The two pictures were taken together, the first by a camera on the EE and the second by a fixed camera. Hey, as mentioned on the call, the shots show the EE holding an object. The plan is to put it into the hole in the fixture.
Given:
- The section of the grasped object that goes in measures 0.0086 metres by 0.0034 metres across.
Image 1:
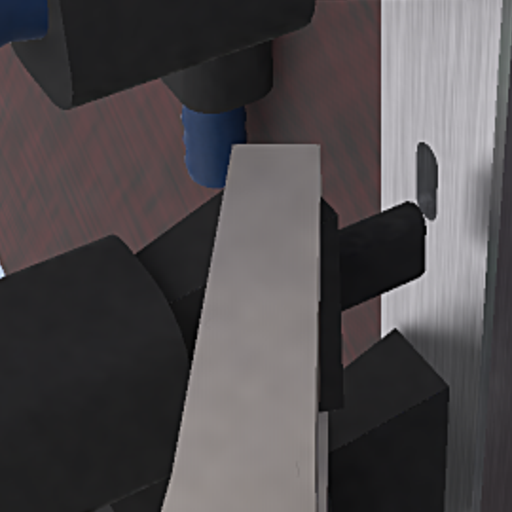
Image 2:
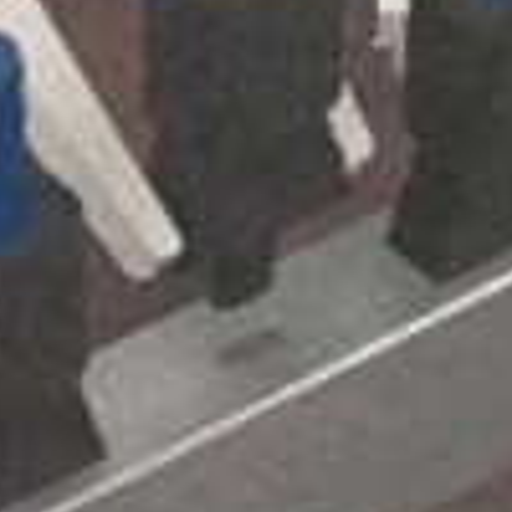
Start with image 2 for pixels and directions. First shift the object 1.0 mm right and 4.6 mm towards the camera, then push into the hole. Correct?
Yes. It's already straight, so go ahead.
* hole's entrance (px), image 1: (426, 181)
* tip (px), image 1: (416, 238)
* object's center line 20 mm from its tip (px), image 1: (225, 320)
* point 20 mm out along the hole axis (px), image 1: (240, 257)
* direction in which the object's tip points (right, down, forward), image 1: [0.85, -0.36, 0.39]
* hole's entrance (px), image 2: (250, 347)
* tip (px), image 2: (241, 293)
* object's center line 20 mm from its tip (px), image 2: (242, 150)
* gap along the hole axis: 4.0 mm
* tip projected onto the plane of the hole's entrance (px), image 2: (241, 320)
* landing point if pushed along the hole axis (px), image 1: (451, 223)
